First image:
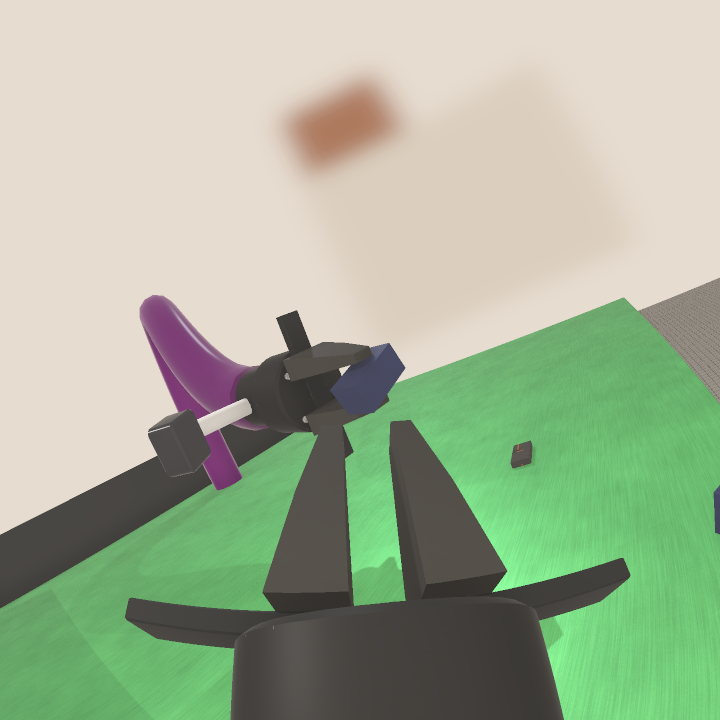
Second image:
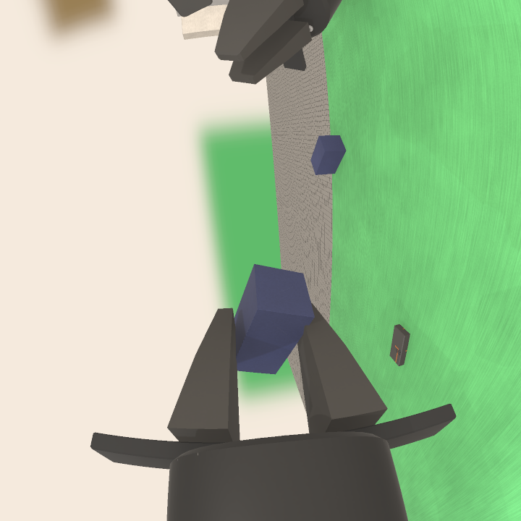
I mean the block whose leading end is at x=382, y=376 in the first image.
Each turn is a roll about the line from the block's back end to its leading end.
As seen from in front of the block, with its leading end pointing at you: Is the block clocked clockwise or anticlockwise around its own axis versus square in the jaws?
Anticlockwise

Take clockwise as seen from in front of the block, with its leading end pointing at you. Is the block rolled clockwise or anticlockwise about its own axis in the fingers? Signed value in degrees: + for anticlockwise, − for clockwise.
+18

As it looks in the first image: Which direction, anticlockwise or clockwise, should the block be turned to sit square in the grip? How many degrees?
Clockwise, 18°

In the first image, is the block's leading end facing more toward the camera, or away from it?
Toward

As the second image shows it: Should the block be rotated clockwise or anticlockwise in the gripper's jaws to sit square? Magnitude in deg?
Anticlockwise, 18°
